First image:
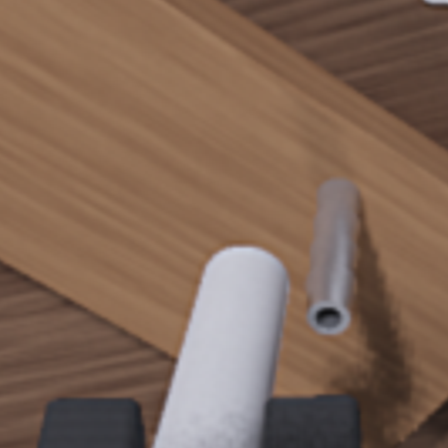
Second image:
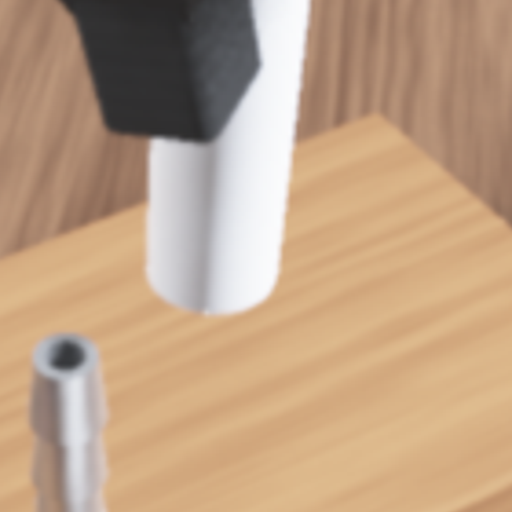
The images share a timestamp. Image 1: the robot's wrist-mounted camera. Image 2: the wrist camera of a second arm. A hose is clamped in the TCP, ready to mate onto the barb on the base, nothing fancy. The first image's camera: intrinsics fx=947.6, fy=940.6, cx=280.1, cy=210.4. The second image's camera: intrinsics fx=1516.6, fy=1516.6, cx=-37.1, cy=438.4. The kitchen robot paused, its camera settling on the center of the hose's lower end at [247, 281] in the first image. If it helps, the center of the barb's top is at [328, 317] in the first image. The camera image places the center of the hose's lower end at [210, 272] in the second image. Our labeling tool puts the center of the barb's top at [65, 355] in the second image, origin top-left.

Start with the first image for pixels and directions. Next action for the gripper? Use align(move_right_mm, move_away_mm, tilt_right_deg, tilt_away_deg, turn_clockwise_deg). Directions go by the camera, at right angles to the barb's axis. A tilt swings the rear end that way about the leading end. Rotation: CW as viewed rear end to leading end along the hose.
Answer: align(9.6, 6.5, 0, 0, 0)
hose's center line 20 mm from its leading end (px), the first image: [219, 407]
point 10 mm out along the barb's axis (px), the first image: [323, 374]
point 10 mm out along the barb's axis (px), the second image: [63, 257]
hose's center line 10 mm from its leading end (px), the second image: [218, 166]
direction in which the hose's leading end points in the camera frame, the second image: [0.07, 0.65, 0.75]
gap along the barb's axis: 0.0042 m
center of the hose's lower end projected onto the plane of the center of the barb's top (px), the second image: [207, 313]
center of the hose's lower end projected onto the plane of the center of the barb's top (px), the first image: [251, 259]
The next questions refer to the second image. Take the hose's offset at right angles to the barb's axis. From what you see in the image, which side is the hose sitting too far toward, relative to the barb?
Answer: The right
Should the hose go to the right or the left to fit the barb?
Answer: It should go to the left.
